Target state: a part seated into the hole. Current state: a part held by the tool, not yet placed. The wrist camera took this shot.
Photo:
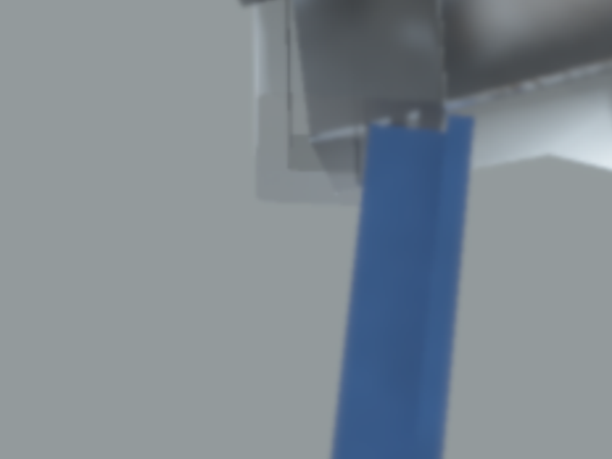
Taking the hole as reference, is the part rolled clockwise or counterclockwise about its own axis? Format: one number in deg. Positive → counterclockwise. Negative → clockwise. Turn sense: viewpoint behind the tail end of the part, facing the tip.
6
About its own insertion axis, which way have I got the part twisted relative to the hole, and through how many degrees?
Counterclockwise, through 6 degrees.
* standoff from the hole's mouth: 0.002 m
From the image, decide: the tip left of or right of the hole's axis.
right
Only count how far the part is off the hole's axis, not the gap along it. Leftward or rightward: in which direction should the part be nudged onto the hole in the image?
Leftward
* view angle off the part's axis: 54°
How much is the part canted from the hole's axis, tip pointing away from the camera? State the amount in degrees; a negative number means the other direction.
1
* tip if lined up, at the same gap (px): (346, 176)
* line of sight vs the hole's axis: 56°
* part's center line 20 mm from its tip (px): (395, 381)
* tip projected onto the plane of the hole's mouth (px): (419, 123)
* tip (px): (420, 144)
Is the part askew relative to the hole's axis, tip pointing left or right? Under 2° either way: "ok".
right
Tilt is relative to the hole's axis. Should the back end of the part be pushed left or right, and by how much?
Right, 8°
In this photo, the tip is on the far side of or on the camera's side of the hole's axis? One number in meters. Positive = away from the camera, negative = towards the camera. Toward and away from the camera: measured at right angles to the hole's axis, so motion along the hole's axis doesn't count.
-0.004
